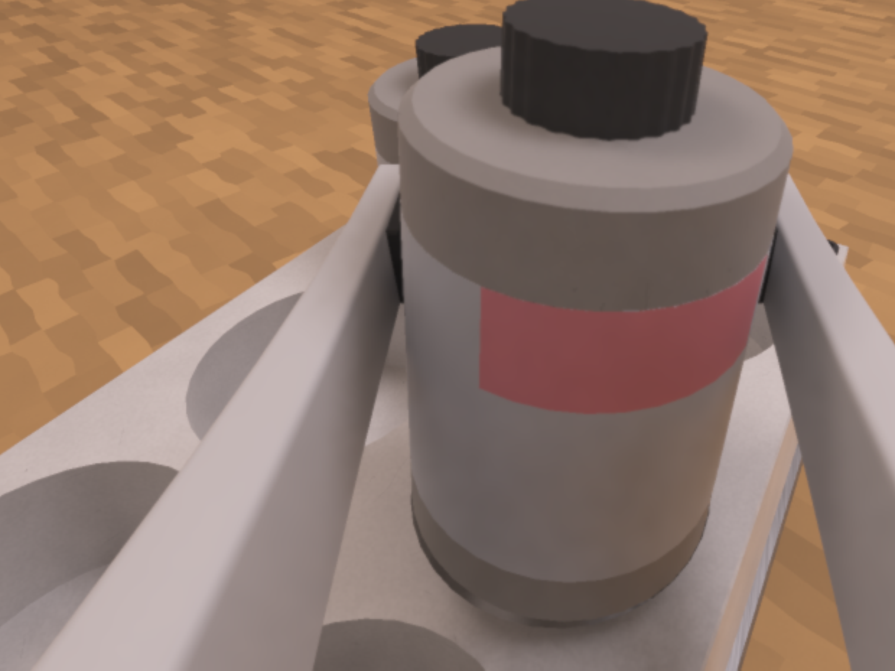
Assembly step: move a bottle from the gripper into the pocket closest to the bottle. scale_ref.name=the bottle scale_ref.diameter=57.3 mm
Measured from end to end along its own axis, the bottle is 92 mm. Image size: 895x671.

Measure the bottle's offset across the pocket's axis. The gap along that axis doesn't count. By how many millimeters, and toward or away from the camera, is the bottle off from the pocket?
3.7 mm toward the camera.

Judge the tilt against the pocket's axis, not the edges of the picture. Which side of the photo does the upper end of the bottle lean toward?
The right.
